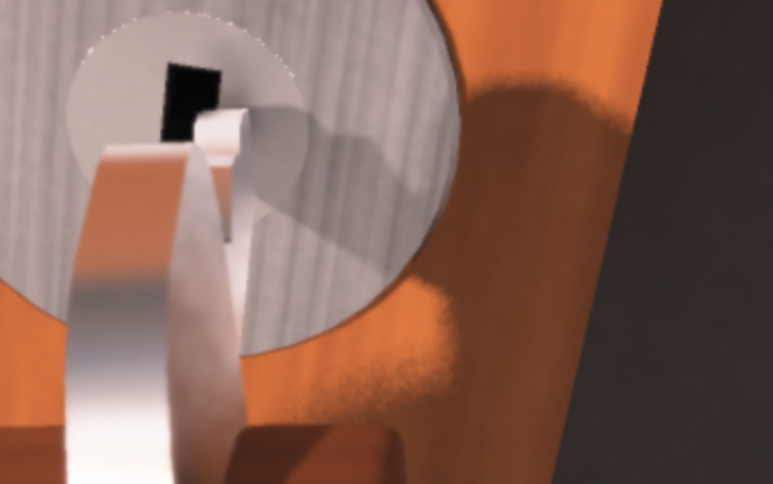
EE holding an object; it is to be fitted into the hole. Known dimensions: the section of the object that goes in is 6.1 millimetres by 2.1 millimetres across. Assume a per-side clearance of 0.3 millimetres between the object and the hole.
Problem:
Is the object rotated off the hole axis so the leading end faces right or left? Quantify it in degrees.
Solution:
0 degrees
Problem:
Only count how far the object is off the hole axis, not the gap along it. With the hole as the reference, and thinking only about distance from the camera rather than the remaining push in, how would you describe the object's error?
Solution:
Closer to the camera than the target
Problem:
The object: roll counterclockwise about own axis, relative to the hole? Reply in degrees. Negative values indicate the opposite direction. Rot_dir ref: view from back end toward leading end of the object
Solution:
13
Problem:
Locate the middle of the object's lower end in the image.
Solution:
(228, 126)
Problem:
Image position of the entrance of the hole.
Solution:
(188, 127)
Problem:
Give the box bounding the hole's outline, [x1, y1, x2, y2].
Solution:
[156, 61, 222, 191]
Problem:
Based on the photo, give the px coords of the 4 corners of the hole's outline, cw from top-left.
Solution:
(167, 61), (222, 70), (209, 191), (156, 182)
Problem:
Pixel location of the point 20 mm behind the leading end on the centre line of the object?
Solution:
(203, 319)
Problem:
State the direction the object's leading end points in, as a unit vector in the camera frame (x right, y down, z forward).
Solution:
[-0.10, -0.60, 0.80]
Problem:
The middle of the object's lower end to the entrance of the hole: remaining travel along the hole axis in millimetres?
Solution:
1 mm
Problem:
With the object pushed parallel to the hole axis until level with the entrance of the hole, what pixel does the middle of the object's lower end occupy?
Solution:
(230, 117)
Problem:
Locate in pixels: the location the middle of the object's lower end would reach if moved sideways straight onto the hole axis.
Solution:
(187, 137)
